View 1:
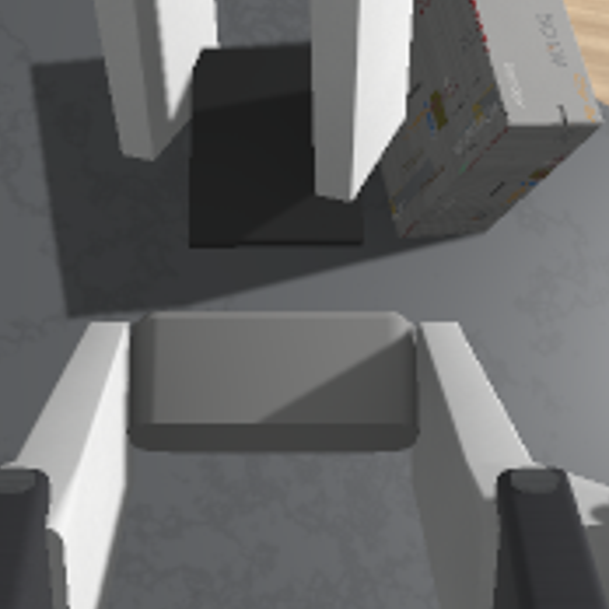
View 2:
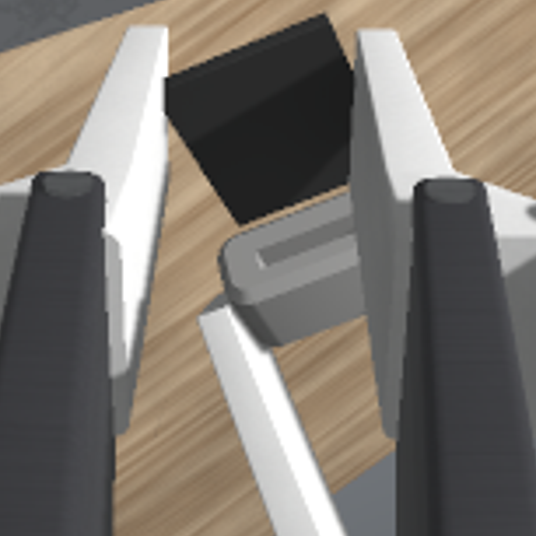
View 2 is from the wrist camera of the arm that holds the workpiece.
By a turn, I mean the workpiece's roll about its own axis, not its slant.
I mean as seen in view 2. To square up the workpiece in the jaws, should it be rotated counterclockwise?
no
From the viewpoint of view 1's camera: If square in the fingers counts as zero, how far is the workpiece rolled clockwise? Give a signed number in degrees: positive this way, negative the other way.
+13
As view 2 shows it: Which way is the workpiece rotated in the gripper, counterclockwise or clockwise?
counterclockwise
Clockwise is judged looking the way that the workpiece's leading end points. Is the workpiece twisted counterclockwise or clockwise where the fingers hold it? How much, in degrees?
counterclockwise, 13°
